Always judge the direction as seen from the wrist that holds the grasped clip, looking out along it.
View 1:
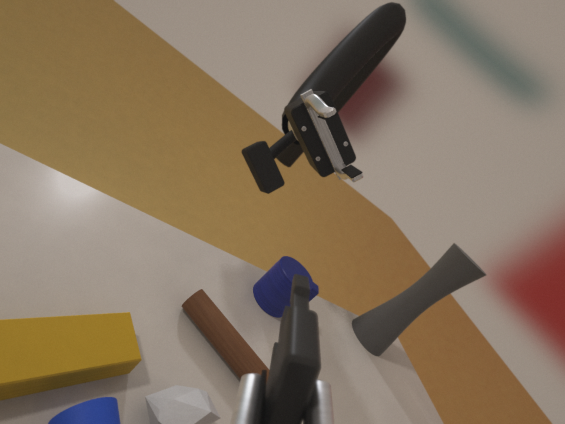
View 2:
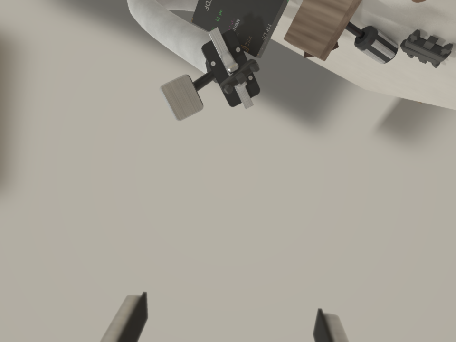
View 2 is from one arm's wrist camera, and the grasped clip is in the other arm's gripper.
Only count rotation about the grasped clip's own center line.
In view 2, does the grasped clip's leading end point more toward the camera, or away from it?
toward
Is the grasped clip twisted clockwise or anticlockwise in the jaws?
clockwise
